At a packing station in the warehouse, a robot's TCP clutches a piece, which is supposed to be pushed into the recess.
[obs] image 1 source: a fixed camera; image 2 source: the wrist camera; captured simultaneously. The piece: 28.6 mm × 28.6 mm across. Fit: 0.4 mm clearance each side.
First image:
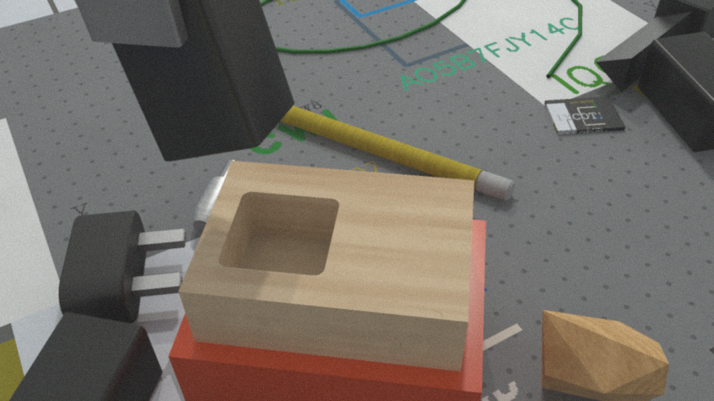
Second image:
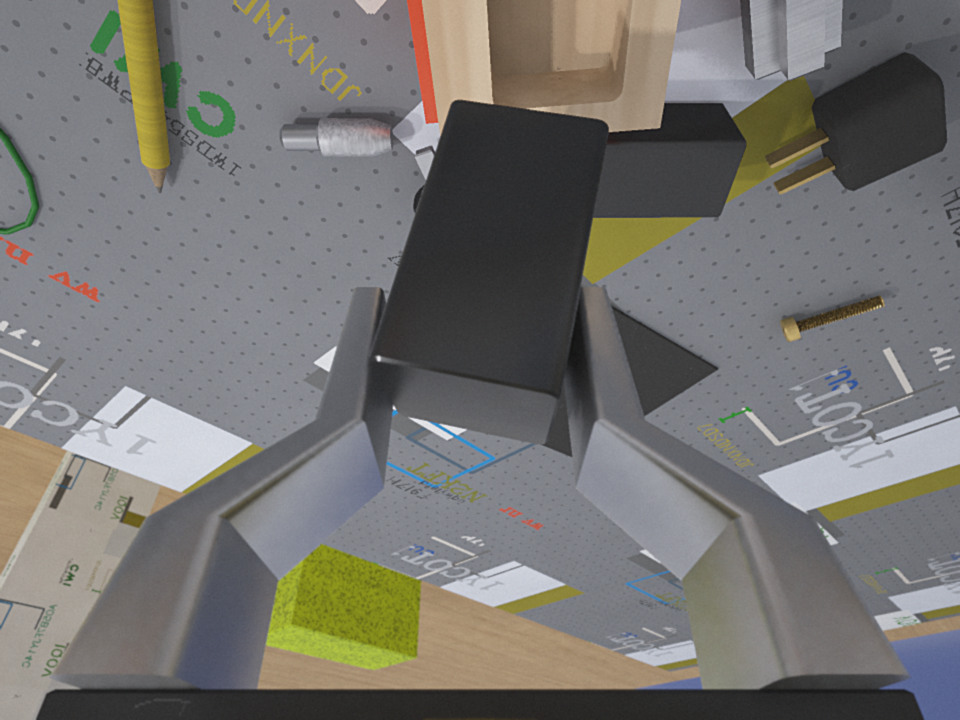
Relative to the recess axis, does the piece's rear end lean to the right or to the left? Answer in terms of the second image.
left
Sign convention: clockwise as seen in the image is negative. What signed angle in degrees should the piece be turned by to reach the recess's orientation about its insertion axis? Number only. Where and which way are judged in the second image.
4
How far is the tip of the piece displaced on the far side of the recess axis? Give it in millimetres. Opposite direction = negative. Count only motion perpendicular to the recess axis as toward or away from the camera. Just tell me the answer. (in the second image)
11
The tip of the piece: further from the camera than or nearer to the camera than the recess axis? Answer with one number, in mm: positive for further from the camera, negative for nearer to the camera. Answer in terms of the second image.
11
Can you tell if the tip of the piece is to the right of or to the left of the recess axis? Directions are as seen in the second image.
left
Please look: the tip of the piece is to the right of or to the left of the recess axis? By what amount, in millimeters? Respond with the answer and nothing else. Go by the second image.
11 mm left
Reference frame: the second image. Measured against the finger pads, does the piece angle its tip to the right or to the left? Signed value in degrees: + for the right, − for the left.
13
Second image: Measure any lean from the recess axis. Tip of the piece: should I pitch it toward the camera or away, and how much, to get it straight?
Away, 15°
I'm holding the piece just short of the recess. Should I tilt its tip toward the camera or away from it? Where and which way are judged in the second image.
Away from the camera.
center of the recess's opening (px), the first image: [281, 231]
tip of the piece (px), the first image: [232, 131]
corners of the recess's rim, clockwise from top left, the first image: [243, 190], [340, 199], [322, 276], [215, 265]
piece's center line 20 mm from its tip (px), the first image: [204, 61]
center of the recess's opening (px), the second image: [558, 37]
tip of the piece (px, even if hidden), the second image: [526, 164]
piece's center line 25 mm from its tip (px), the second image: [499, 271]
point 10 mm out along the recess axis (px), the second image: [563, 56]
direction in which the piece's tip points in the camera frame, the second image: [0.22, -0.90, 0.37]
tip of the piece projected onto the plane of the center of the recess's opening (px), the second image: [518, 99]
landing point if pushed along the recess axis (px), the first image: [246, 205]
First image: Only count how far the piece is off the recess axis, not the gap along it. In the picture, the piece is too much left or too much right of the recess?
Too much left
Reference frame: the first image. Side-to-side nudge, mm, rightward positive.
9 mm
